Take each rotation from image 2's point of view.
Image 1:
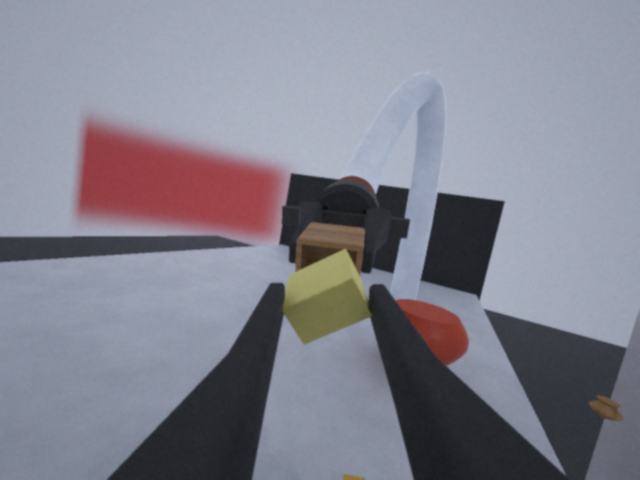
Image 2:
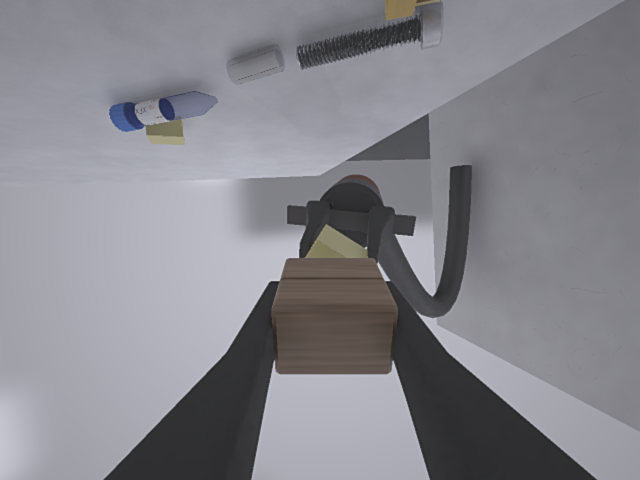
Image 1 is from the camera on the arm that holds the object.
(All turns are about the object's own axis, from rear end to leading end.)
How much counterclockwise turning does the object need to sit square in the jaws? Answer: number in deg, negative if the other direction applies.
28
